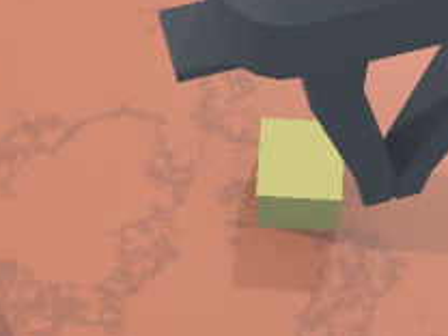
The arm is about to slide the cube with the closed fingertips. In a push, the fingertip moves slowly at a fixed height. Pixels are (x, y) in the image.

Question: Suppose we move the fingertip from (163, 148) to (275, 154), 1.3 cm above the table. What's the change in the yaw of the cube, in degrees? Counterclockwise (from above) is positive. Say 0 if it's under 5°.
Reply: -28
